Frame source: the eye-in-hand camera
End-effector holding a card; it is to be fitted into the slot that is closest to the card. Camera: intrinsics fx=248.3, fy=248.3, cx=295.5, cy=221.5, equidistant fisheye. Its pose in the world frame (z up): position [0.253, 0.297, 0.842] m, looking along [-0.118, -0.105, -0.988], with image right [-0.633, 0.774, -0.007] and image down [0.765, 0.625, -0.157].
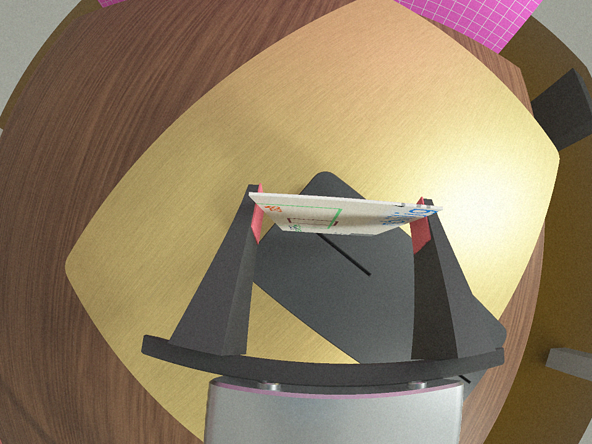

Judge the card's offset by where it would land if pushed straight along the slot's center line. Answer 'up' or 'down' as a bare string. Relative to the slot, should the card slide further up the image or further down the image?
down
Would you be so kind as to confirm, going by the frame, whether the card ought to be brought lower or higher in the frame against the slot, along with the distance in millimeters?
Lower, 9 mm
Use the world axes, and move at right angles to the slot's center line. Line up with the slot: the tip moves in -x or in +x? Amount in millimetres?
+x, 2 mm
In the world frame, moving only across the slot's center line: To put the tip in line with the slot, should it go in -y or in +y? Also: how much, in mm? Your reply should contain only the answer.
+y, 12 mm
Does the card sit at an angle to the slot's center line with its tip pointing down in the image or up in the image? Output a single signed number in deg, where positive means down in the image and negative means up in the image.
-1
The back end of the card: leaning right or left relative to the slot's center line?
left
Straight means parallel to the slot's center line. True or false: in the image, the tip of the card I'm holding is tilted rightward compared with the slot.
True
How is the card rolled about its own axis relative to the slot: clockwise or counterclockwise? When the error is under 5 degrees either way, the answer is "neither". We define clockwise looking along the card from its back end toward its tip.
counterclockwise
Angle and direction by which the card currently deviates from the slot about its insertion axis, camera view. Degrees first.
35° counterclockwise
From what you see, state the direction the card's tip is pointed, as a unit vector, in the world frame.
[-0.04, 0.03, -1.00]
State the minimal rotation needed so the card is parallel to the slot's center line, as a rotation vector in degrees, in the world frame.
[-1, -2, 0]
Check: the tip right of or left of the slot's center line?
left
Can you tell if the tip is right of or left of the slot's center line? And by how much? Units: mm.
left, 7 mm
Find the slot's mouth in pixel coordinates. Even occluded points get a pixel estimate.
[337, 248]
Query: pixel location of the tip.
[327, 232]
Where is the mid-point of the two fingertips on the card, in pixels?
[342, 199]
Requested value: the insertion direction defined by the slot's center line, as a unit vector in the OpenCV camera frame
[0.01, 0.16, 0.99]
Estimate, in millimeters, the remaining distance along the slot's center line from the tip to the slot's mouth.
Hard to tell from nearly end-on: about 0 to 17 mm. A side view would help.
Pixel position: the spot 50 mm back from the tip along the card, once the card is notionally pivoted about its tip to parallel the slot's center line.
[342, 218]
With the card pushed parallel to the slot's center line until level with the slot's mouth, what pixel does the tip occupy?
[325, 234]
